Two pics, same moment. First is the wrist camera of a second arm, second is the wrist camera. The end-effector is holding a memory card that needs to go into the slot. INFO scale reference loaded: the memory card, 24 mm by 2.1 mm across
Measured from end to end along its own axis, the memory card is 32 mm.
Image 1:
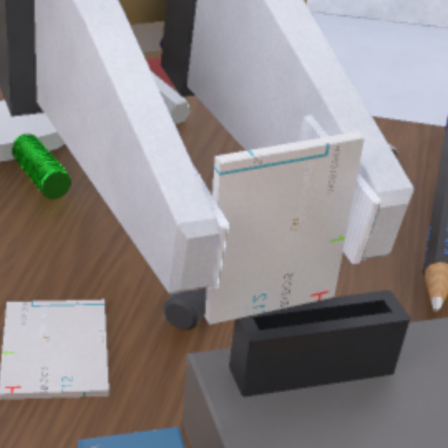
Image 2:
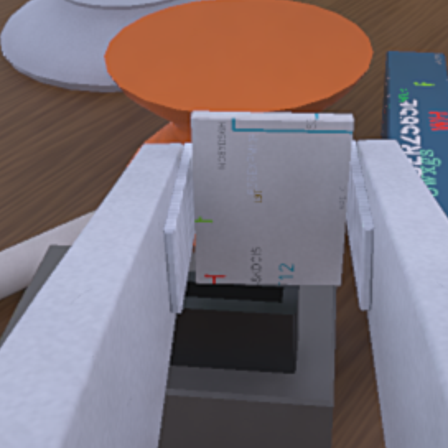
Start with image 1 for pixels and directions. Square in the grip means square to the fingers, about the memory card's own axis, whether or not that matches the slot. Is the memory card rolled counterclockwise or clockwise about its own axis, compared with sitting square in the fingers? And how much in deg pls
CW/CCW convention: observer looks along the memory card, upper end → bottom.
0°

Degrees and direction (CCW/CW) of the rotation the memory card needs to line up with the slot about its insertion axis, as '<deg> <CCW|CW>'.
5 CW

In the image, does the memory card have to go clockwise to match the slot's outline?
Yes.

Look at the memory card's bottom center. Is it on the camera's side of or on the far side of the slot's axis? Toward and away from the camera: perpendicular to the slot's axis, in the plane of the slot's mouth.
camera's side

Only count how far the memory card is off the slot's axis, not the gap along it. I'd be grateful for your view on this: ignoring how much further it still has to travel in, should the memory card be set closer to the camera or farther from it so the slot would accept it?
farther
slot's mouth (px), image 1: (322, 314)
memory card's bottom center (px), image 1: (270, 307)
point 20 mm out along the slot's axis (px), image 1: (342, 221)
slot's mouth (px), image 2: (208, 290)
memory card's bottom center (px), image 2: (268, 280)
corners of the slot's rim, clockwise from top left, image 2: (137, 277), (284, 286), (282, 302), (131, 293)
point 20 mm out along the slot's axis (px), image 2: (202, 195)
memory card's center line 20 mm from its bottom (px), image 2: (270, 182)
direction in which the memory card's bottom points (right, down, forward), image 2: [-0.02, 0.89, 0.46]
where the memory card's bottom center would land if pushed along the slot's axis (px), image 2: (268, 294)
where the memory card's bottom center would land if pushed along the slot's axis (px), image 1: (268, 321)
